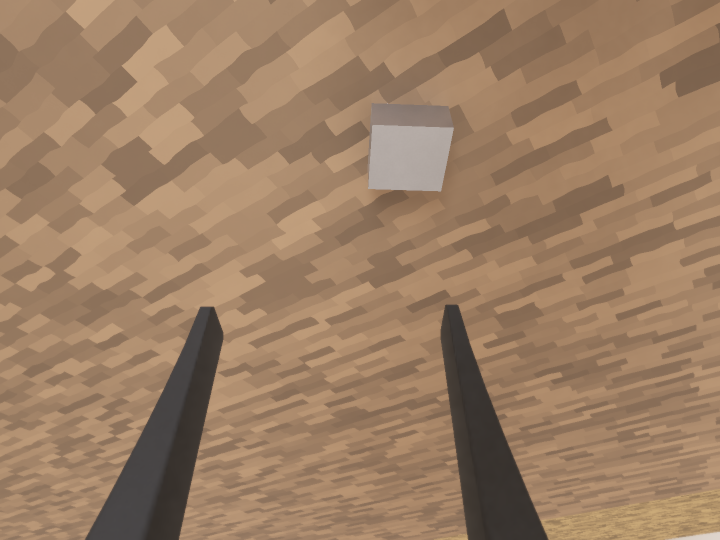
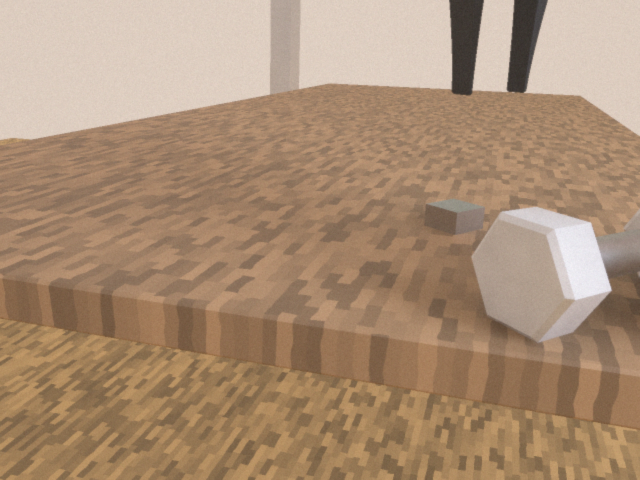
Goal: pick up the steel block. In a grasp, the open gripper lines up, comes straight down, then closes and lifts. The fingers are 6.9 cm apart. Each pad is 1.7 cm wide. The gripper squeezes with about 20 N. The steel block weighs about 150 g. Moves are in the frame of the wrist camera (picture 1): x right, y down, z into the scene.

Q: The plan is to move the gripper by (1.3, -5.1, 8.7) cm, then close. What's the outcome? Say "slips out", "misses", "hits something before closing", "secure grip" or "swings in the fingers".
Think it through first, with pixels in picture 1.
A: Open fingertips: (297, 197) and (438, 196)
Their height above the table: 0.7 cm
Way in: clear.
Between the pads: nothing. They close 0.3 cm to the side of it.
Answer: misses

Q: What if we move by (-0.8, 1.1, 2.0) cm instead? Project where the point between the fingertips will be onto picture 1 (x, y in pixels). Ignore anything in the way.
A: (310, 344)

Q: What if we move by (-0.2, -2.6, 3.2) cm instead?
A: (330, 241)
